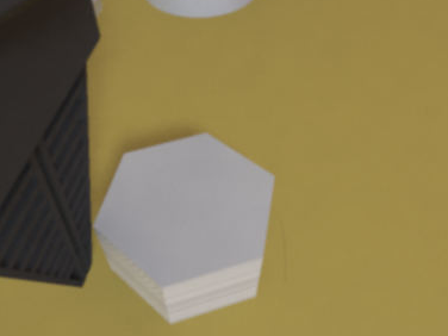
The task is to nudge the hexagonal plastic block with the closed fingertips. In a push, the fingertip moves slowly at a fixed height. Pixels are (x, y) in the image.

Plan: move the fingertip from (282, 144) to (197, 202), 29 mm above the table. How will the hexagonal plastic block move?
It slides along with almost no turn.
